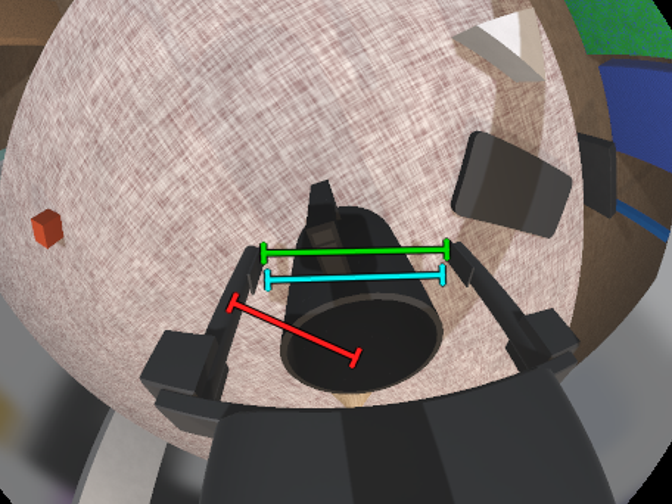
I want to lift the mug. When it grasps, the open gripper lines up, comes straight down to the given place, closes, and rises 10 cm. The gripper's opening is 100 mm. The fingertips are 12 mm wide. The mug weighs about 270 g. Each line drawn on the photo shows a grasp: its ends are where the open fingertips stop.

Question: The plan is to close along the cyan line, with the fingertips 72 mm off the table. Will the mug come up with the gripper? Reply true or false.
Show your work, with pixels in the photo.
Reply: Open fingertips: [267, 280] and [442, 274]
Way in: clear.
The fingers overlap it by 32 mm from their tips.
Width at the pads: 73 mm
Once gripped, the pads press on it about 30° from head-on.
Weight: about 270 g
Center of mass: [350, 280], 22 mm horizontally from the middle of where it's gripped
The pads can hold that.
Answer: true
